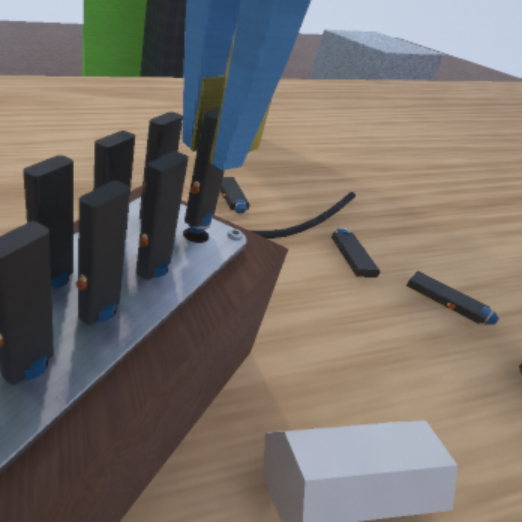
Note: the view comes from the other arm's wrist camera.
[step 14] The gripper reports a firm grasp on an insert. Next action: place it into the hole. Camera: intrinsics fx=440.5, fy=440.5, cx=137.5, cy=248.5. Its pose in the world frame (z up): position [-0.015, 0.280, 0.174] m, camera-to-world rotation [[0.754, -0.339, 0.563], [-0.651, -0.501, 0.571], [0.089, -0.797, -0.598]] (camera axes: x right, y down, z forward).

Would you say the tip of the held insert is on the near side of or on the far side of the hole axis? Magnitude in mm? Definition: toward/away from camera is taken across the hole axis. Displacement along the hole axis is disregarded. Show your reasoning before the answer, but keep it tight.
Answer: Tip at [196, 230], hole at [196, 235]
Gap along the axis ≈ 2.2 mm
Pushed straight in, it lands at [196, 235]
Its miss has a component of 0.0 px to the near side
Scale that way ≈ 1.37 px/mm
Offset = 0.0 / 1.37 = 0.0 mm
Final answer: 0.0 mm
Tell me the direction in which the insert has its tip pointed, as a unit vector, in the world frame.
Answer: [0.00, 0.00, -1.00]
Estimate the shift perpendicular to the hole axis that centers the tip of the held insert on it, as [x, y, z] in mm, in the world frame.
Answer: [0.0, 0.0, 0.0]
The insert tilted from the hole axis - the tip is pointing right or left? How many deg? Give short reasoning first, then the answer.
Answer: Tip at [196, 230]
20 mm back along its center line: [205, 186]
If it were straight, that would be at [205, 186]
The difference has a component of 0.0 px left
At about 2.69 px/mm, that's 0.0 / 2.69 = 0.0 mm
Its tail end leans asin(0.0 / 20) = 0° that way
Final answer: 0°
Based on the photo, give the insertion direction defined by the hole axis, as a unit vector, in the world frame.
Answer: [0.00, 0.00, -1.00]
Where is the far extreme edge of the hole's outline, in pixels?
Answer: [197, 227]
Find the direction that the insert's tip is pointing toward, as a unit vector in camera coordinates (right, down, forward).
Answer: [-0.09, 0.80, 0.60]
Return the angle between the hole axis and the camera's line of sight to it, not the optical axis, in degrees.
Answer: 56°
